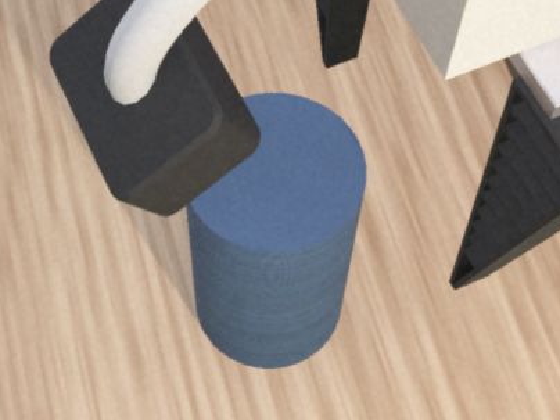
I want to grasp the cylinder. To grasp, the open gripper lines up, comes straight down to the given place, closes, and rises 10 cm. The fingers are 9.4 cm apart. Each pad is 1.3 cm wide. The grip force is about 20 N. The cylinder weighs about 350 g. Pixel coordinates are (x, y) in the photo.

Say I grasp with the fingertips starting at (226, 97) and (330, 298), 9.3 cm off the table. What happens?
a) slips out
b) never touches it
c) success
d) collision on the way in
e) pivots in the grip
c
